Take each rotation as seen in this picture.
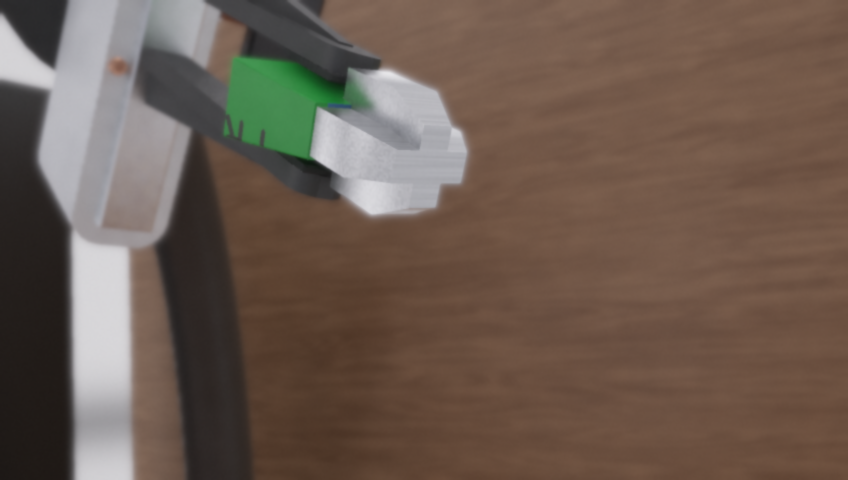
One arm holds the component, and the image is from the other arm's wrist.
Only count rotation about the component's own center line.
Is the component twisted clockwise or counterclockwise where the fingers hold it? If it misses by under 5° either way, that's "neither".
counterclockwise
